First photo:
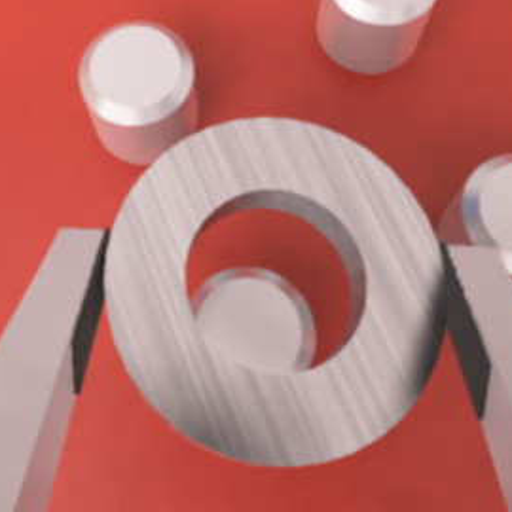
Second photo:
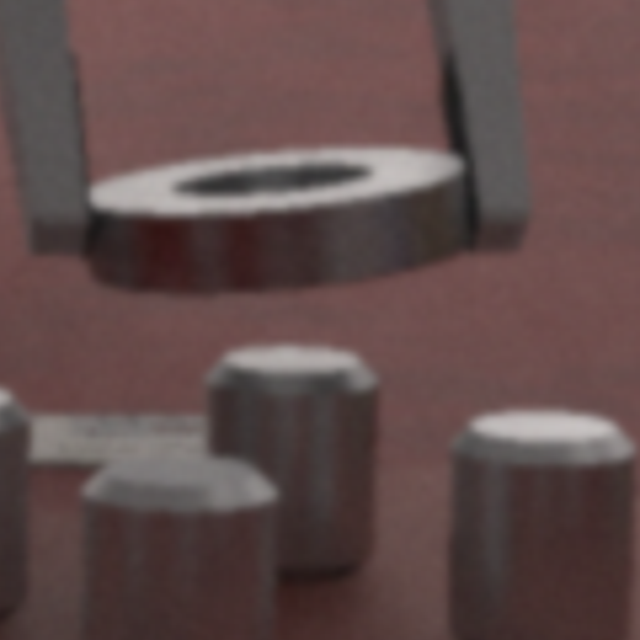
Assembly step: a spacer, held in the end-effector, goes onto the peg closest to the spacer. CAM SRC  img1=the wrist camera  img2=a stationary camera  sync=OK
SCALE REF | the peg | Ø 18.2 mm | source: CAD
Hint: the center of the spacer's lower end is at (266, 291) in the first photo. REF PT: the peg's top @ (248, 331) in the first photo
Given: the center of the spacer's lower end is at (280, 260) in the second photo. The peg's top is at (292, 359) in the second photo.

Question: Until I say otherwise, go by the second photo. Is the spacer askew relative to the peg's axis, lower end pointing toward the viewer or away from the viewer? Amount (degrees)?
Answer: 0 degrees

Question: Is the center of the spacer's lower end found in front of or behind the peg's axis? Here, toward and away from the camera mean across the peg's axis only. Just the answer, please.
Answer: In front

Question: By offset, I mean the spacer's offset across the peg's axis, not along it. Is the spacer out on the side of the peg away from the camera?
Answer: No

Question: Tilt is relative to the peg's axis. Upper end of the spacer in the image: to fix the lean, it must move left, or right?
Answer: right

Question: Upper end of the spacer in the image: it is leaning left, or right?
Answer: left
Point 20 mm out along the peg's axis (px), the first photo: (250, 302)
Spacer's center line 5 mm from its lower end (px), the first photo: (271, 283)
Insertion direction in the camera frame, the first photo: [0.08, 0.44, 0.89]
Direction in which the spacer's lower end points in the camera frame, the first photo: [-0.02, 0.42, 0.91]
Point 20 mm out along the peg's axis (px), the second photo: (295, 169)
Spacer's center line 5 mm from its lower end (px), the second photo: (276, 213)
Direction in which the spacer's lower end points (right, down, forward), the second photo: [0.08, 1.00, 0.04]
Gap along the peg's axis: 11.0 mm
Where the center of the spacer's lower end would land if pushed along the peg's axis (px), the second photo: (278, 365)
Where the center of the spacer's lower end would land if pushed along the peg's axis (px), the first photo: (263, 307)

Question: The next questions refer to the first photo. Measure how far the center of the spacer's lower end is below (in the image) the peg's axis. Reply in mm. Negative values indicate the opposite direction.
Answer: -3.1

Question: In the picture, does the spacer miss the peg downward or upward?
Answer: It misses upward in the picture.
